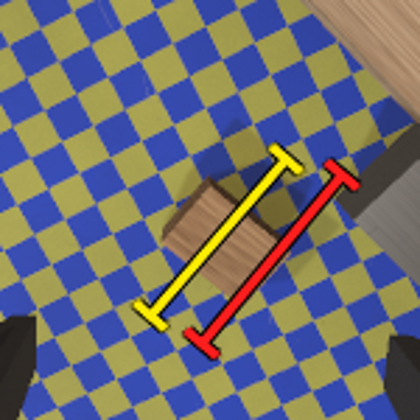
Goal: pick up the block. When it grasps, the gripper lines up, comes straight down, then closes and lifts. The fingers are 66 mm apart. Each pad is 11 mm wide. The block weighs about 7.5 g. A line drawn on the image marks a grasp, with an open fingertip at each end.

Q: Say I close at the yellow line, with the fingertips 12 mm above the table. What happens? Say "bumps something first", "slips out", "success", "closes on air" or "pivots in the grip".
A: success
